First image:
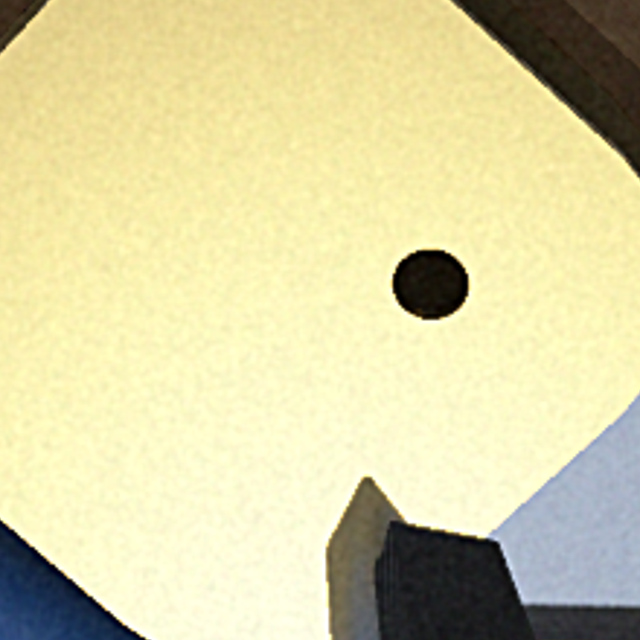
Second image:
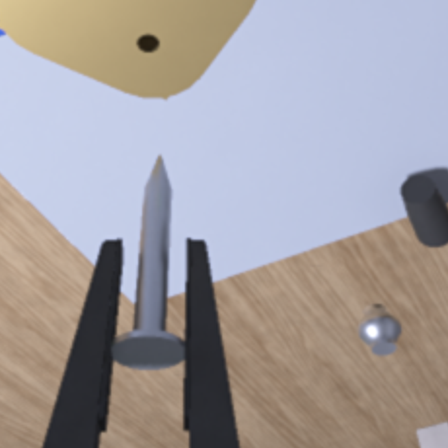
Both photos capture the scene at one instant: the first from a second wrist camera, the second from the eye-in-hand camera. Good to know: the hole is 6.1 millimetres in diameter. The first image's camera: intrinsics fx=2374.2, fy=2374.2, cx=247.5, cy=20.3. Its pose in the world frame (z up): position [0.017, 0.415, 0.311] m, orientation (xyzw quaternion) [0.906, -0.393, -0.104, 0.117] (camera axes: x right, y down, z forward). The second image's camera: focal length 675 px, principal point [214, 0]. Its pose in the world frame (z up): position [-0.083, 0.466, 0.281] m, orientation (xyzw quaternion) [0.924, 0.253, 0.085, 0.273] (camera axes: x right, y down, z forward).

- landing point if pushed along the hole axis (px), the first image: [394, 210]
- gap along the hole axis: 44 mm
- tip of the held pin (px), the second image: [160, 156]

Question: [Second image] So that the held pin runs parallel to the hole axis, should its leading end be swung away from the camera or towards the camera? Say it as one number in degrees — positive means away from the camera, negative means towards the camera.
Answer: 6

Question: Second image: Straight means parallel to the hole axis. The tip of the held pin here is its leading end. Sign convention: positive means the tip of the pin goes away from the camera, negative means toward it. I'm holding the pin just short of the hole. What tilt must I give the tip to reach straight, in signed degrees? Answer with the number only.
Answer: 6
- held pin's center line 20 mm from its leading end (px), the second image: [154, 244]
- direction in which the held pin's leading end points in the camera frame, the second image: [-0.01, -0.63, 0.78]
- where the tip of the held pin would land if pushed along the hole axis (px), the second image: [168, 30]
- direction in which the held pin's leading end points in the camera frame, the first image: [0.00, -0.32, 0.95]
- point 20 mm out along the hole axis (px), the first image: [424, 397]
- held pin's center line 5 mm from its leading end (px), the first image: [371, 524]
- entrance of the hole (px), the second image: [148, 43]
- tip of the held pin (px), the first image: [367, 481]
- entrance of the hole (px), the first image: [430, 284]
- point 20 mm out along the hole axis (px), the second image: [143, 93]

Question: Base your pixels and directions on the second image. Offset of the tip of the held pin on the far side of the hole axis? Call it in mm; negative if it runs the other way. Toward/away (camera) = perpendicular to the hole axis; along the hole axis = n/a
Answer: -5

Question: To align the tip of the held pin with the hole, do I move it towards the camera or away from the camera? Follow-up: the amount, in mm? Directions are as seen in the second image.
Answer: 5 mm away

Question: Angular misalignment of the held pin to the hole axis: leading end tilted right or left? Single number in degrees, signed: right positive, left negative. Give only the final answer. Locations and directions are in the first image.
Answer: -6

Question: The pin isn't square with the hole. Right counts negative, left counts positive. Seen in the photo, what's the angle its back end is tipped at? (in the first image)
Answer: -6°
